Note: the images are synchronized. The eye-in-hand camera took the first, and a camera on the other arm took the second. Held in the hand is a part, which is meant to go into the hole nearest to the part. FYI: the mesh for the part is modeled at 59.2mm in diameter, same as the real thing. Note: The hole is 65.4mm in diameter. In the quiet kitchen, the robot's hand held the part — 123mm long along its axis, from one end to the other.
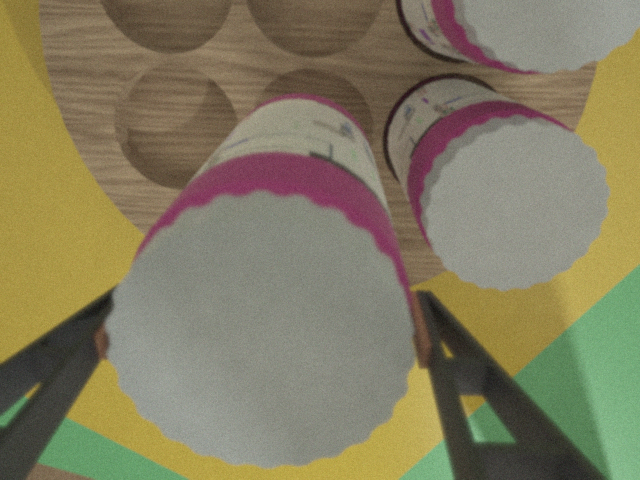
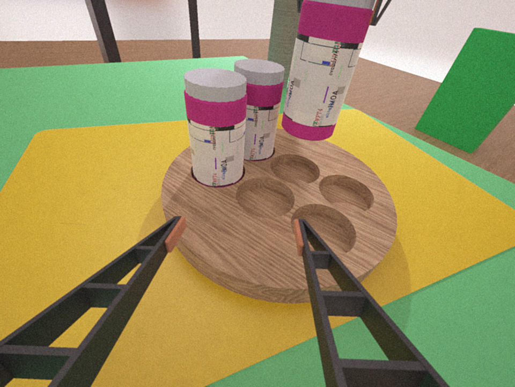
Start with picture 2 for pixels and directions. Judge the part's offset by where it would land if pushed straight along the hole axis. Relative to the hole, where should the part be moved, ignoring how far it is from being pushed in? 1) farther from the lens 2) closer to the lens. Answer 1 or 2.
2

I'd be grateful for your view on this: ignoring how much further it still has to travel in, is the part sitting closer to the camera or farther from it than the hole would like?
farther

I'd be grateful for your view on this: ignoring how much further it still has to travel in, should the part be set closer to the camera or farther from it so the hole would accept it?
closer

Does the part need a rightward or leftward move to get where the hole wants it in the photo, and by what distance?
Leftward, 1.9 mm

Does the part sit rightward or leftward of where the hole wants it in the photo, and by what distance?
Rightward, 1.9 mm
